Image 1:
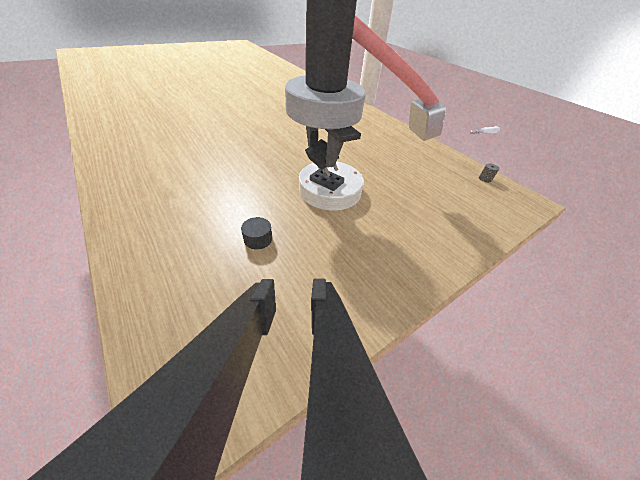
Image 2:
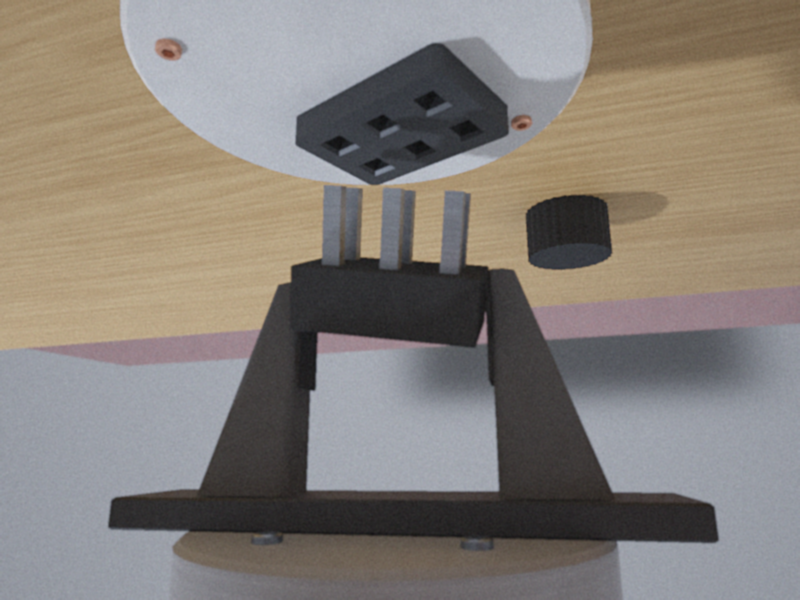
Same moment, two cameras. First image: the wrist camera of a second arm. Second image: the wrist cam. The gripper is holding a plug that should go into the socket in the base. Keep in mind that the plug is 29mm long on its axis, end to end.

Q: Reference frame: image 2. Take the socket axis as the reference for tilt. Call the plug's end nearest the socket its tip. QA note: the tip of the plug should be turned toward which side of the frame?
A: Left
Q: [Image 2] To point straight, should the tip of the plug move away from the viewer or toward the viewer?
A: away
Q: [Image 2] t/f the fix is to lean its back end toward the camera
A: true
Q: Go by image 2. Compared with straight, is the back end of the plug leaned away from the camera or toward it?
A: Away from the camera
